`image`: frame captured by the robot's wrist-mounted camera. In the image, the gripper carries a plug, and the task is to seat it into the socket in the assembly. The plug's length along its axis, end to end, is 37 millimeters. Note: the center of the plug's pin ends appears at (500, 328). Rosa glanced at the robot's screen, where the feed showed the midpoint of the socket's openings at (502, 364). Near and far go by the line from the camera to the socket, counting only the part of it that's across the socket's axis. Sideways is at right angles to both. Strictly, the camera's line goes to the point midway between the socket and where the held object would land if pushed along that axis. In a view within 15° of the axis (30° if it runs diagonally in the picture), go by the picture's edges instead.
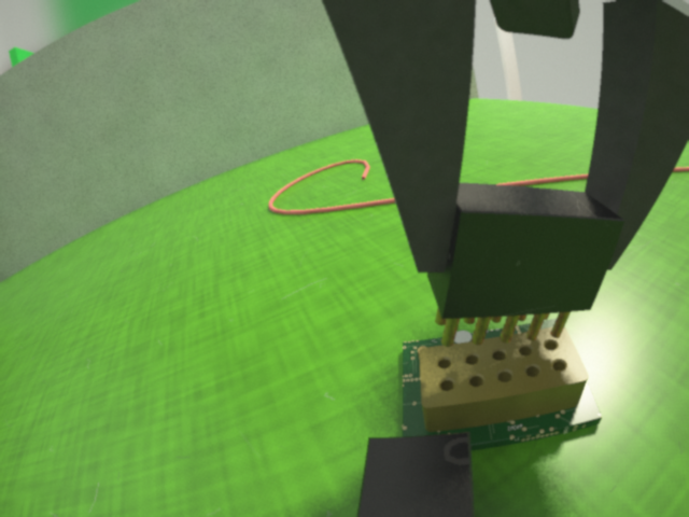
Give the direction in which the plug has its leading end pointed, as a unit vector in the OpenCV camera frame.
[0.00, 0.86, 0.51]
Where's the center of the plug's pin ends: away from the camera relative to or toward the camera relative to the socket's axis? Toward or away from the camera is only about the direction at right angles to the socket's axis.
away
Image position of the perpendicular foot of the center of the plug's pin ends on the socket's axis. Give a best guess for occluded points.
(503, 339)
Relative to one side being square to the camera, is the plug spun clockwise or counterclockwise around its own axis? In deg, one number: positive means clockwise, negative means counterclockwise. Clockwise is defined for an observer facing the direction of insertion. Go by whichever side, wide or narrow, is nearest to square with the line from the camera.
-33
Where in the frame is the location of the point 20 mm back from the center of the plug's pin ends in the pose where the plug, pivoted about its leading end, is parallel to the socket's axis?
(501, 266)
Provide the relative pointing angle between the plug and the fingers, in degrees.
0
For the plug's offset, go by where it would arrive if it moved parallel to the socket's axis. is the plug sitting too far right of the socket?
no
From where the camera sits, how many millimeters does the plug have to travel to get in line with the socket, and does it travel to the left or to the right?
1.1 mm, to the right
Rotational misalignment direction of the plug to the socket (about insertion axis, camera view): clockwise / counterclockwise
counterclockwise
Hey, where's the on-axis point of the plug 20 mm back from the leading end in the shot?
(520, 264)
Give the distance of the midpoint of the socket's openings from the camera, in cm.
10.2 cm
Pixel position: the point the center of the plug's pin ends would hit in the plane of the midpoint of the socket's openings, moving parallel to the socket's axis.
(499, 353)
